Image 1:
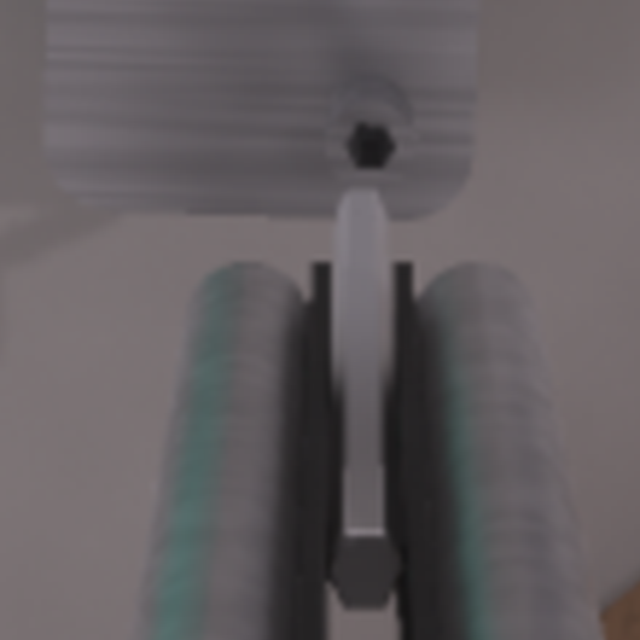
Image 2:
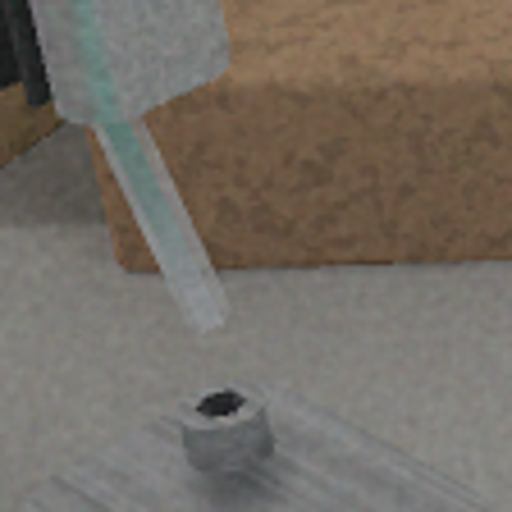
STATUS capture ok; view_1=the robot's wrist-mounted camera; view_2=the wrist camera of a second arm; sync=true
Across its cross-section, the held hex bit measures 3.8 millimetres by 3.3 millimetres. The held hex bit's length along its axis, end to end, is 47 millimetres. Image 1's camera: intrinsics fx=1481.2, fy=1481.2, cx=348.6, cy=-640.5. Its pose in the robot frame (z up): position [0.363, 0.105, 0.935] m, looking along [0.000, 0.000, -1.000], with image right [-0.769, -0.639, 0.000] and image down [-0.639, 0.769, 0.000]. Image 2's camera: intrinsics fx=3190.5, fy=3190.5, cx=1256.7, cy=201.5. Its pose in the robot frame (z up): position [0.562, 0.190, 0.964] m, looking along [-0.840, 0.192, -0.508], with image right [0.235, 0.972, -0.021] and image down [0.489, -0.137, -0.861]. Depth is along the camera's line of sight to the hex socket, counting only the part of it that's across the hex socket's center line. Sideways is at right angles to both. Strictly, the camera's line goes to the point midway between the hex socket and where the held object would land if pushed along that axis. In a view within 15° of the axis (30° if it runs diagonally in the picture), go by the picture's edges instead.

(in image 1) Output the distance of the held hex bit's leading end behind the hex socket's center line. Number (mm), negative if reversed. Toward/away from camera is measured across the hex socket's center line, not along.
0
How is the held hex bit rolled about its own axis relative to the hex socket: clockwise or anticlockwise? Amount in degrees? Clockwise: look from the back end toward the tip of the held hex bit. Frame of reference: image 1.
Hard to tell from this view: probably between 3° clockwise and 27° anticlockwise. I'd look again from closer, or from another side.
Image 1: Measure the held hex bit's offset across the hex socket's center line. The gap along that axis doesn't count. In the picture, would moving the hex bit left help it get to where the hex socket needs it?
No
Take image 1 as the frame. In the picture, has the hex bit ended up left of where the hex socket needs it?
Yes
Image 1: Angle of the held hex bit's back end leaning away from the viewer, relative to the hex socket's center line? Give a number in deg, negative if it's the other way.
-12
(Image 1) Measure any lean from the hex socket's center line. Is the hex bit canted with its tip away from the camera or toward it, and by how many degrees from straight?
Tip away from the camera, 12°
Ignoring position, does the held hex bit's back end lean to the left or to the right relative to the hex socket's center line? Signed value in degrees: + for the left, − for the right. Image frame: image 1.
0
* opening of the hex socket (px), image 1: x=370, y=146
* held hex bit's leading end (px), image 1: x=361, y=211
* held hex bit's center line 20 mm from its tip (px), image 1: x=362, y=323
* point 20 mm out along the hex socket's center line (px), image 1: x=374, y=298
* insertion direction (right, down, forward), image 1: [0.00, 0.00, 1.00]
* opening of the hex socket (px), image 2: x=220, y=404
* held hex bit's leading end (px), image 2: x=210, y=319
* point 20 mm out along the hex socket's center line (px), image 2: x=175, y=203
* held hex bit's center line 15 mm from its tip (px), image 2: x=146, y=183
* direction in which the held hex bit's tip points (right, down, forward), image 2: [0.14, 0.76, 0.64]
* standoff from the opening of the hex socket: 9 mm
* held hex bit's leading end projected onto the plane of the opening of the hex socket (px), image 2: x=230, y=406
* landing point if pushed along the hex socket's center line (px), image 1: x=360, y=150
